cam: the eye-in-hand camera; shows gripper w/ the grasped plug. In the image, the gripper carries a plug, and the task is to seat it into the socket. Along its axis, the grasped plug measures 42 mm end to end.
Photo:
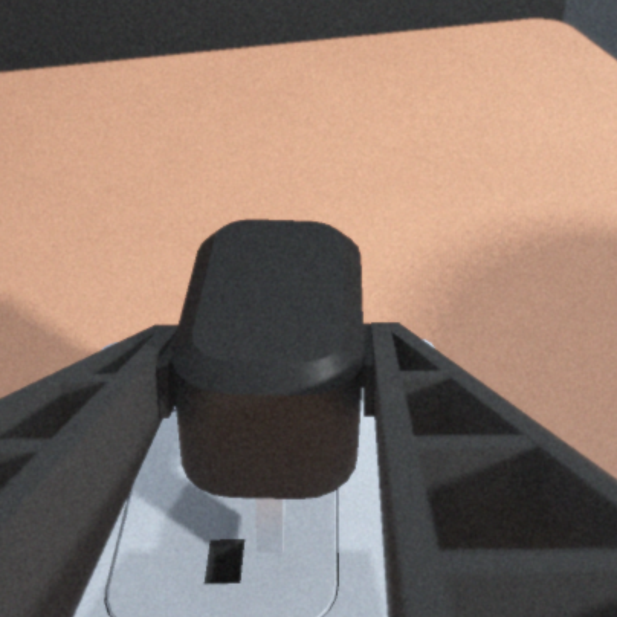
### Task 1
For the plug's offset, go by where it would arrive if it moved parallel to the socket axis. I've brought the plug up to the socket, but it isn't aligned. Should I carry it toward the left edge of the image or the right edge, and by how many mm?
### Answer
The left edge, 7.8 mm
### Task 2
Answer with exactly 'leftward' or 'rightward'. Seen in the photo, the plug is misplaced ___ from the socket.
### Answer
rightward
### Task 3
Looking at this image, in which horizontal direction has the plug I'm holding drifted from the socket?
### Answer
To the right.
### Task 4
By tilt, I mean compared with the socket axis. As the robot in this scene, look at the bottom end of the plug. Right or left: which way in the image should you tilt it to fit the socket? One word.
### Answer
right
